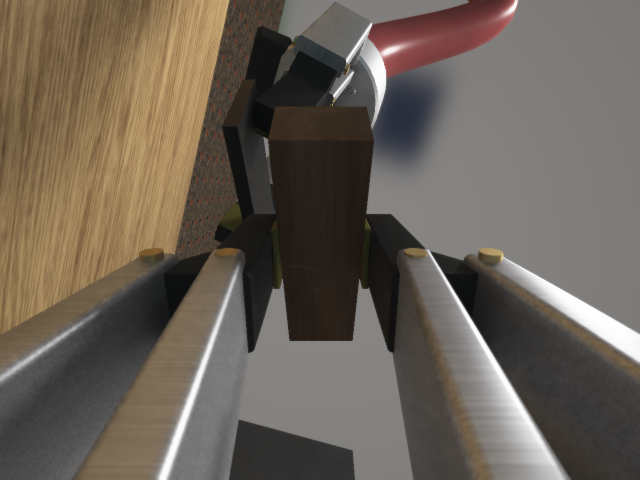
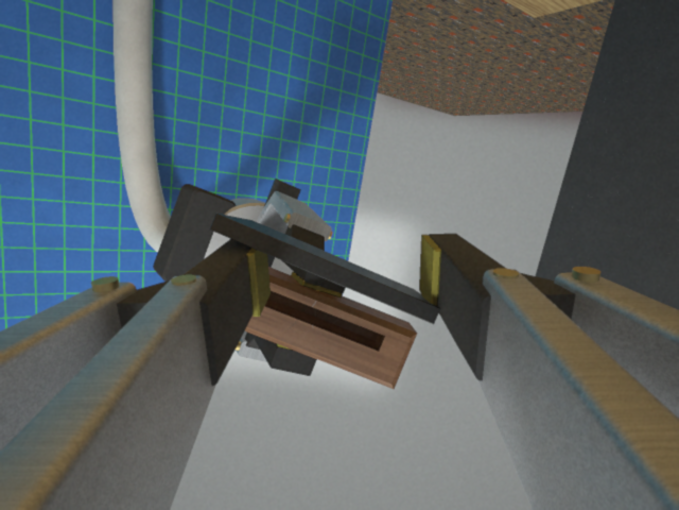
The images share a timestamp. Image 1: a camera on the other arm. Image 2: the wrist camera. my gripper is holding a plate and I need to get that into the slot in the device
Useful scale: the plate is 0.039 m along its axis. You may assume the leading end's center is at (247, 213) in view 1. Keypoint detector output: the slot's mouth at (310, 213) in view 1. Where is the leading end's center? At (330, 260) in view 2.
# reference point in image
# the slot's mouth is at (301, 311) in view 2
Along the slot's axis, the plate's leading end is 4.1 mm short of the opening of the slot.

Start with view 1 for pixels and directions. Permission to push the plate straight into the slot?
Not yet. Move the plate 21 mm right and 7 mm toward the camera. Then push it straight in.
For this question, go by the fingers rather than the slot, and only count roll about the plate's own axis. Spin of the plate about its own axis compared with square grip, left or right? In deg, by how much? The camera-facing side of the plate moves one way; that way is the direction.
Left, 24°
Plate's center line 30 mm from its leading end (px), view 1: (258, 168)
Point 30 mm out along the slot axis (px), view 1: (312, 166)
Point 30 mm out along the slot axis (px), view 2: (290, 331)
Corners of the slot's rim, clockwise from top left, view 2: (223, 271), (385, 335), (378, 351), (216, 287)
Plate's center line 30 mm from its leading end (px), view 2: (327, 266)
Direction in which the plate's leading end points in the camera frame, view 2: [0.01, -0.06, 1.00]
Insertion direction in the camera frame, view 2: [0.01, -0.06, 1.00]
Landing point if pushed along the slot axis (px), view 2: (331, 259)
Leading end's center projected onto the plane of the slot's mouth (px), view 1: (245, 220)
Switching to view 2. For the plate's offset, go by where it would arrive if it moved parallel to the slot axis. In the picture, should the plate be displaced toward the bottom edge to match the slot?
Yes
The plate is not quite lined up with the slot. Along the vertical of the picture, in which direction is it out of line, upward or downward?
Upward
